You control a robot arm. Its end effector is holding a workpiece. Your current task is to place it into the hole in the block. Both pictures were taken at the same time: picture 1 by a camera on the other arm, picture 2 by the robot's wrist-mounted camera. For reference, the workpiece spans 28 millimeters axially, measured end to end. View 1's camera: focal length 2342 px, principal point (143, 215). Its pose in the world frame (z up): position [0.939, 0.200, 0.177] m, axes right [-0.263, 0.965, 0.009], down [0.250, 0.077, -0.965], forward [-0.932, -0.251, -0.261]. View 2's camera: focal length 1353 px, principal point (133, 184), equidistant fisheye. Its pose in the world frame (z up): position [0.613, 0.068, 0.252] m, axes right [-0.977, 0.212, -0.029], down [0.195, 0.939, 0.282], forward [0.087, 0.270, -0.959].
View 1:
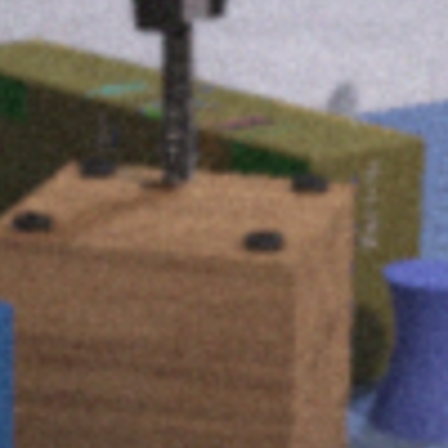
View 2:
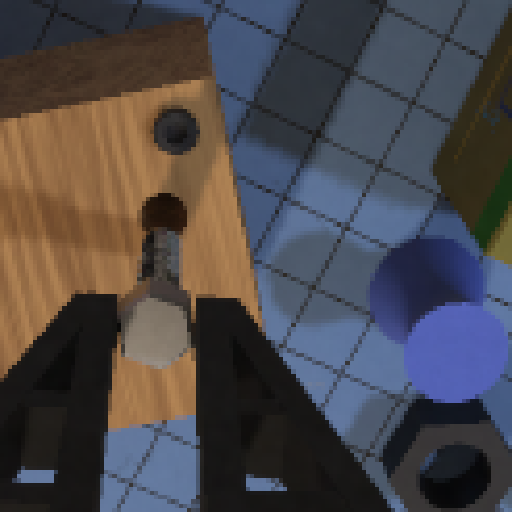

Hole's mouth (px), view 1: (158, 185)
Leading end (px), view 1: (178, 179)
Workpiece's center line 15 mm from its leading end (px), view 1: (177, 76)
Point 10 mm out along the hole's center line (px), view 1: (159, 117)
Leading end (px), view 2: (161, 246)
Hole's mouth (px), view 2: (163, 216)
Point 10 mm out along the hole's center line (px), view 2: (163, 243)
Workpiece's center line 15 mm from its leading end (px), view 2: (158, 288)
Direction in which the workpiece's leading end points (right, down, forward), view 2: [0.04, -0.27, 0.96]
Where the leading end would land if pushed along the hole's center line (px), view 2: (161, 242)
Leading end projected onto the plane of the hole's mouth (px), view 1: (178, 189)
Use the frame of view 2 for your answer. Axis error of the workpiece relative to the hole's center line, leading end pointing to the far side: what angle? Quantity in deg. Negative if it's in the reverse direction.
1
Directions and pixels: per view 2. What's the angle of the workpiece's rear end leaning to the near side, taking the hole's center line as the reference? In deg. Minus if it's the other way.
1
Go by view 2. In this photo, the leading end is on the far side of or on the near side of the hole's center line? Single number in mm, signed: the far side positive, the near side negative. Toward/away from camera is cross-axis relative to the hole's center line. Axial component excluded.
3.3
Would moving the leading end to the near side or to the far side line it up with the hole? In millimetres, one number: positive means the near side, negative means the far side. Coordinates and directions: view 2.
3.3
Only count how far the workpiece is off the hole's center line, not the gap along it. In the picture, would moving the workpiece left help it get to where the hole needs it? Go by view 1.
Yes
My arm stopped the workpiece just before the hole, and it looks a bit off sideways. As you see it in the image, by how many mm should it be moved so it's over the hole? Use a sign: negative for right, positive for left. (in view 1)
+2.8 mm
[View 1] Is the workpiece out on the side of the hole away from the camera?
No
